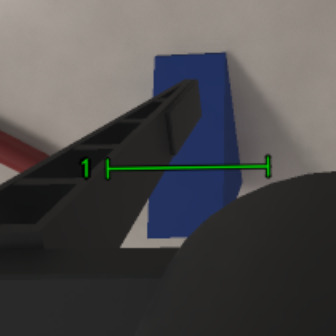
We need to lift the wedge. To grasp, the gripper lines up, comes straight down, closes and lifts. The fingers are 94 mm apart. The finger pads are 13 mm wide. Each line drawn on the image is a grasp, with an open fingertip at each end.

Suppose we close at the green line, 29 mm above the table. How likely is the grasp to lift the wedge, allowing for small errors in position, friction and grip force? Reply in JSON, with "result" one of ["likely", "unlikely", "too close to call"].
{"result": "likely"}
